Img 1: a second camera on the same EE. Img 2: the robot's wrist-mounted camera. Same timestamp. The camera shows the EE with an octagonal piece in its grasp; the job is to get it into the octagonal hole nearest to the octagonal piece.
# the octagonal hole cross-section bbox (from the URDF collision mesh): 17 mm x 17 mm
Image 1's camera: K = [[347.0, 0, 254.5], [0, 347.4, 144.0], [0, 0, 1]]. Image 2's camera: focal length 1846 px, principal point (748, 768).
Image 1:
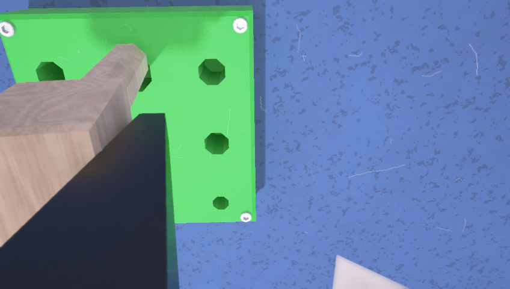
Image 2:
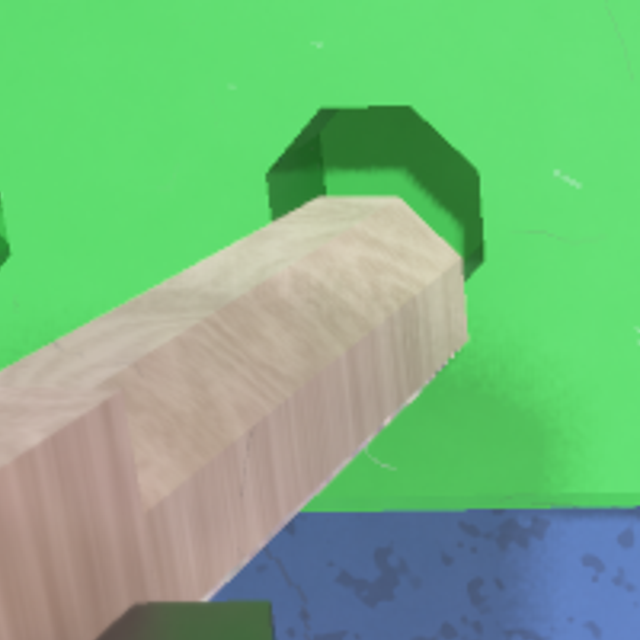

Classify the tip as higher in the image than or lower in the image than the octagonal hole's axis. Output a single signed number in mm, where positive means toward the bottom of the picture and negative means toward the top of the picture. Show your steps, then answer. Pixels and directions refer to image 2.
Tip at (373, 295), octagonal hole at (376, 217)
Gap along the axis ≈ 2.5 mm
Pushed straight in, it lands at (377, 288)
Its miss has a component of 71.5 px toward the bottom of the picture
Scale that way ≈ 12.55 px/mm
Offset = 71.5 / 12.55 = 5.7 mm
Answer: 5.7
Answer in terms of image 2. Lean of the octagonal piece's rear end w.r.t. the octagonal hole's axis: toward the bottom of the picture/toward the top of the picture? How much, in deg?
0°
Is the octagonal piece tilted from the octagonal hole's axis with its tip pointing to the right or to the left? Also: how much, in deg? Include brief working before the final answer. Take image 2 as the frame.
Tip at (373, 295)
50 mm back along its center line: (111, 491)
If it were straight, that would be at (233, 487)
The difference has a component of 124.4 px to the left
At about 17.7 px/mm, that's 124.4 / 17.7 = 7.0 mm
Its rear end leans asin(7.0 / 50) = 8° that way, so its tip points to the right
Answer: 8° right
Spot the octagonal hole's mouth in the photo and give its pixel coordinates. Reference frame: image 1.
(131, 73)
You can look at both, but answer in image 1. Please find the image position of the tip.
(128, 62)
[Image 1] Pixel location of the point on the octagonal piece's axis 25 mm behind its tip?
(117, 77)
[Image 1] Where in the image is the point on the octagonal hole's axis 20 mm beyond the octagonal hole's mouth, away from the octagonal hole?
(116, 87)
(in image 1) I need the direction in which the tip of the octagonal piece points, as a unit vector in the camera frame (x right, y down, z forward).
[-0.16, -0.43, 0.89]
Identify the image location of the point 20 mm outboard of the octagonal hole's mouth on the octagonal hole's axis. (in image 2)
(332, 268)
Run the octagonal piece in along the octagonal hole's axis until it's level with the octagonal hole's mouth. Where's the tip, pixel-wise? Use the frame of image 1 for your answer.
(130, 60)
